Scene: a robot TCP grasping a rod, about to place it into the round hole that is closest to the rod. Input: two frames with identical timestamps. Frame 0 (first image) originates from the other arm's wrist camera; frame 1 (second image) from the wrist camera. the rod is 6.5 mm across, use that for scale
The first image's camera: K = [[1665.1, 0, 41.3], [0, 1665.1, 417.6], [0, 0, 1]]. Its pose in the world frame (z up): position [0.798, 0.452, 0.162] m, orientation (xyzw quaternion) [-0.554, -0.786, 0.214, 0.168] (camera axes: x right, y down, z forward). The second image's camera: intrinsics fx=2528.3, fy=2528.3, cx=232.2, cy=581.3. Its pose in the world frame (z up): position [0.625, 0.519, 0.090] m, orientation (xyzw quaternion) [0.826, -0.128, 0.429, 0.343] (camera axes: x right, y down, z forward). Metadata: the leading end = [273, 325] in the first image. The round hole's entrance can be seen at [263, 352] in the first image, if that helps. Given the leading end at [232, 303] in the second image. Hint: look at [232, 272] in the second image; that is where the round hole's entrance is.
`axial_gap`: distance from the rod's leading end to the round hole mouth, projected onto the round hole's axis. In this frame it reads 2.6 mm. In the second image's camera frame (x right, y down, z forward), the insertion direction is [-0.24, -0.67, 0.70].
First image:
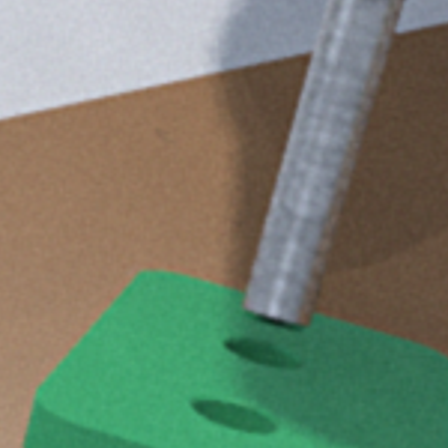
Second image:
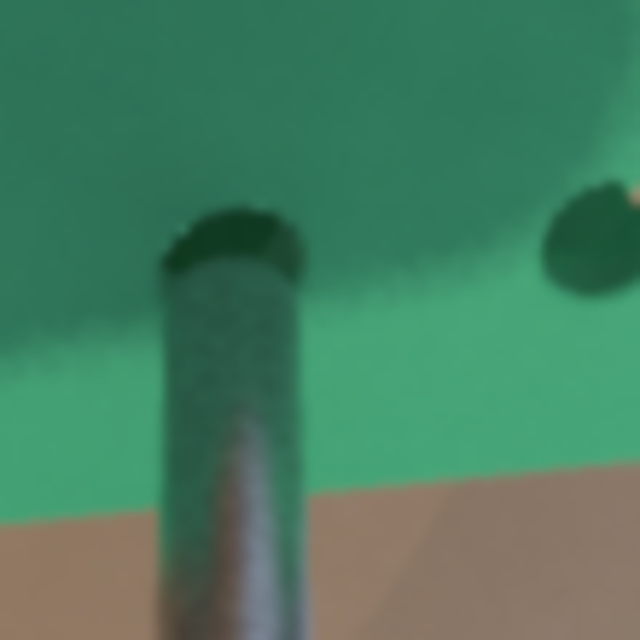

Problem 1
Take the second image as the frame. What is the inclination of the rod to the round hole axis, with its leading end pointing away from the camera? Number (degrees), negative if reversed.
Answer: 4
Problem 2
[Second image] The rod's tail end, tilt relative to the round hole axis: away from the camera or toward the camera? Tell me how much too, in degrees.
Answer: Toward, 4°
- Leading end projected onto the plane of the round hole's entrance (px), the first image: [265, 351]
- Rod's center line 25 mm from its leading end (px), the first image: [349, 58]
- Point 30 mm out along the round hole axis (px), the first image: [358, 30]
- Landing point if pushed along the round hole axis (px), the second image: [219, 270]
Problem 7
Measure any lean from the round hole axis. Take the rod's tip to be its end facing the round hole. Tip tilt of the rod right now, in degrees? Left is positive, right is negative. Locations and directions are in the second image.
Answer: -13°
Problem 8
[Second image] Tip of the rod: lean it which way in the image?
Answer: Left
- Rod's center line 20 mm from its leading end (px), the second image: [232, 593]
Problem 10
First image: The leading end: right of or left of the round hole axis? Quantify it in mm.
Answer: Right, 0.2 mm
